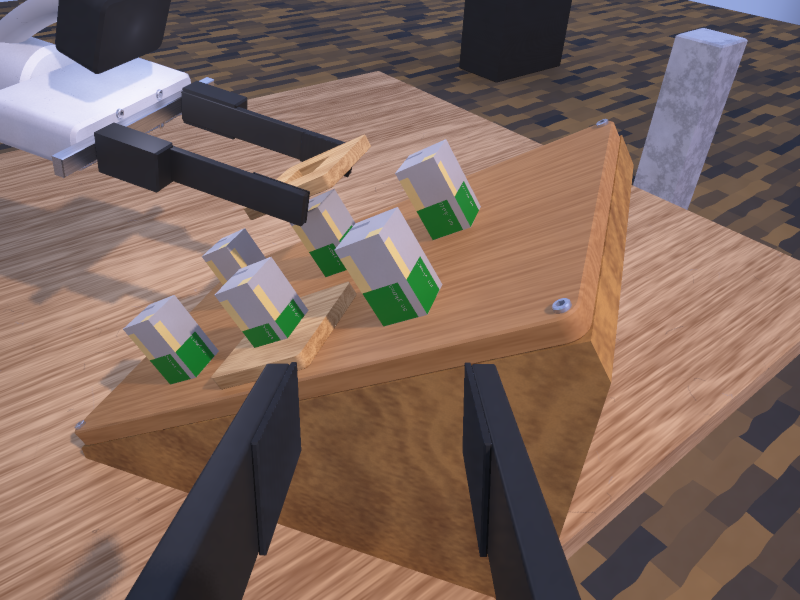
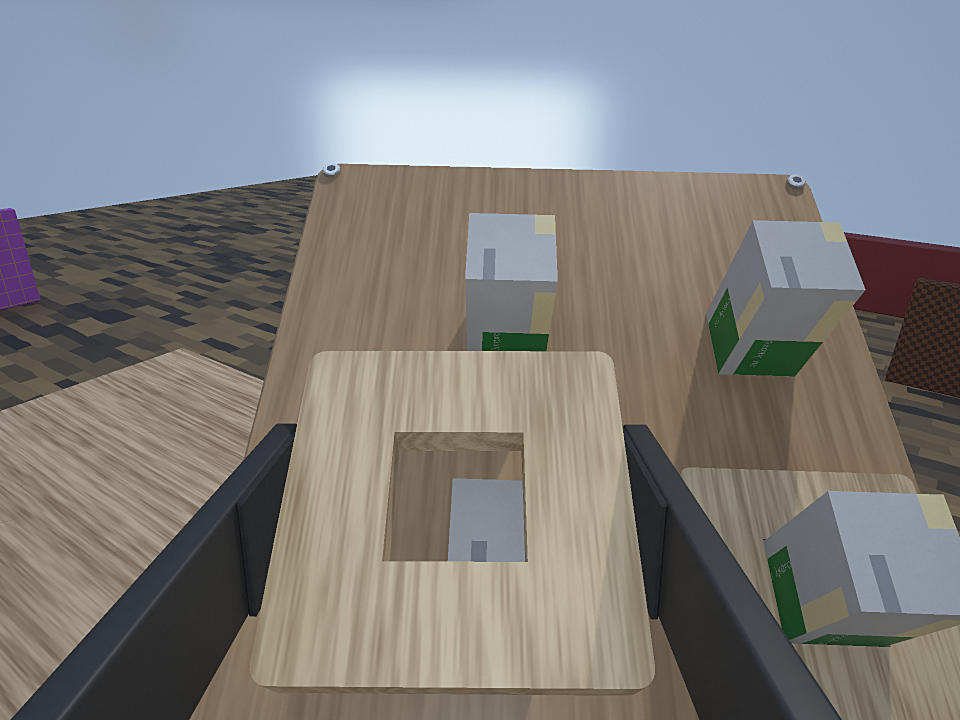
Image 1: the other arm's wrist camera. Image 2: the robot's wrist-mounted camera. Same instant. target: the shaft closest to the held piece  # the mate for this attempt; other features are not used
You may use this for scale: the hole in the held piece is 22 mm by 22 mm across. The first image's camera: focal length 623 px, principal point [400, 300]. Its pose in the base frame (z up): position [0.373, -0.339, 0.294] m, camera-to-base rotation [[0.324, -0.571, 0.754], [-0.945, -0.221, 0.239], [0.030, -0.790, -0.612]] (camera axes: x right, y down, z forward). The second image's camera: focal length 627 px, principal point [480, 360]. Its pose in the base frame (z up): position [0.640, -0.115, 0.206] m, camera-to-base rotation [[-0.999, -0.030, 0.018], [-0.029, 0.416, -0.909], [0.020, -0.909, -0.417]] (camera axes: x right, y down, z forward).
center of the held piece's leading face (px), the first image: [312, 182]
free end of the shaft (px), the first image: [310, 204]
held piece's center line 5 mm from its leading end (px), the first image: [307, 174]
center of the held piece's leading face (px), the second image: [458, 509]
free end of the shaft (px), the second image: [508, 536]
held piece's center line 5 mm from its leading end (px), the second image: [457, 498]
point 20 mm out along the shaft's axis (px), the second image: [513, 496]
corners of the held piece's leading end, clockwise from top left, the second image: [320, 372], [606, 372], [647, 696], [261, 693]
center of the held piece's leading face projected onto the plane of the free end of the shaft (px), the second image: [459, 524]
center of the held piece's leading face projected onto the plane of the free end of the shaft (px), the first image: [320, 195]
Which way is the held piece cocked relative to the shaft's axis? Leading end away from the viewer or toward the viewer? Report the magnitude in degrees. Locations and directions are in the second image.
2 degrees toward
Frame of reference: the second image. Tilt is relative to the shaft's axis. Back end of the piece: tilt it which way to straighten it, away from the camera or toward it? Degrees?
Toward the camera, 2°
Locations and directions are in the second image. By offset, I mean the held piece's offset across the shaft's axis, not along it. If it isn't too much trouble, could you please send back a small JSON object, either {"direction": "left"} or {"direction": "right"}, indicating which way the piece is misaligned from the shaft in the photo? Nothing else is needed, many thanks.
{"direction": "left"}
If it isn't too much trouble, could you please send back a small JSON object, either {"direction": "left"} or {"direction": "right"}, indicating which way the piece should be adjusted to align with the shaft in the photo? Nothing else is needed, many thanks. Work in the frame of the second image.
{"direction": "right"}
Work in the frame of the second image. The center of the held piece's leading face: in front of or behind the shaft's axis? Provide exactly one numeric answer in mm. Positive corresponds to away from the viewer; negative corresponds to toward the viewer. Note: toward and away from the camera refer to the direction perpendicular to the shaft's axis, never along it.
2
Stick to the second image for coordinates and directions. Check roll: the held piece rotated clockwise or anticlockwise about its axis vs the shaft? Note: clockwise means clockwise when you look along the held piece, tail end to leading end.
anticlockwise
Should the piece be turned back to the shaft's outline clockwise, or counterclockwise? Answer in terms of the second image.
clockwise
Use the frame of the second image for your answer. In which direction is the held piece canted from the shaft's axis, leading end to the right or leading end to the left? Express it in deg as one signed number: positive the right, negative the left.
1
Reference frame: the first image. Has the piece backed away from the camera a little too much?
Yes
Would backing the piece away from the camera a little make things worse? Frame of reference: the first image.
Yes
